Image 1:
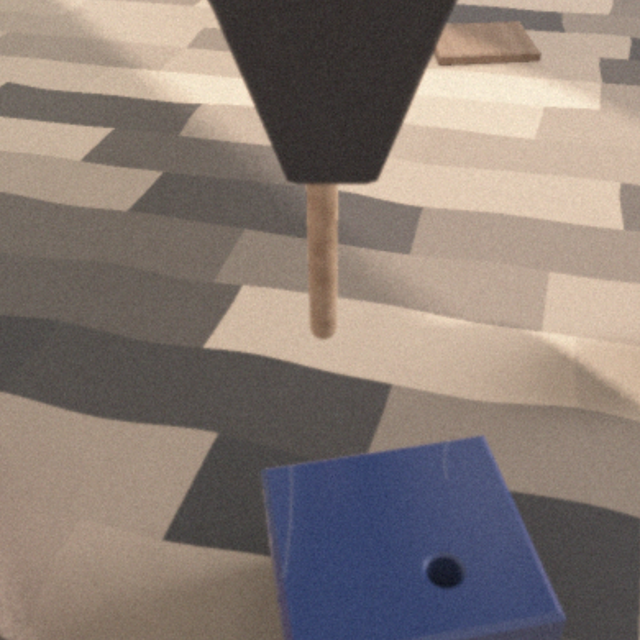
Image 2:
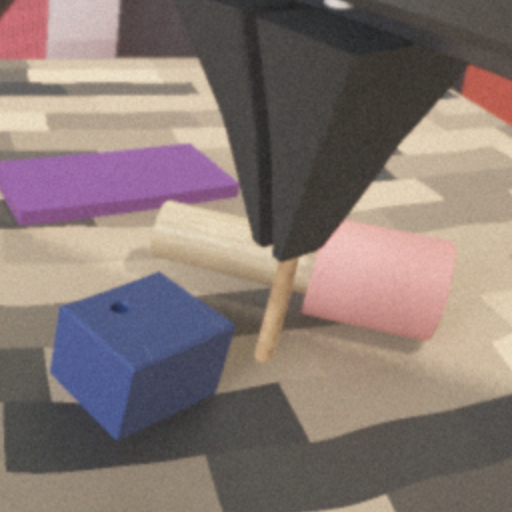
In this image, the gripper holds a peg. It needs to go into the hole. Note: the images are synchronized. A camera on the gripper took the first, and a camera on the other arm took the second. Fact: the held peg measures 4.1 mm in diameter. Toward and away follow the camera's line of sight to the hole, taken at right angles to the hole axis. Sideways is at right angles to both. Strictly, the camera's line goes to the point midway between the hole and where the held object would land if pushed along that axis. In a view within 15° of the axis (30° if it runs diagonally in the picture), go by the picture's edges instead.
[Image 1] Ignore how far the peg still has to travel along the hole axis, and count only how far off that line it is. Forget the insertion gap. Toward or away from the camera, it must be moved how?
Toward the camera

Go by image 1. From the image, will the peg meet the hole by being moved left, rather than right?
No

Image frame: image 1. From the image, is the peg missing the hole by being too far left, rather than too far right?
Yes
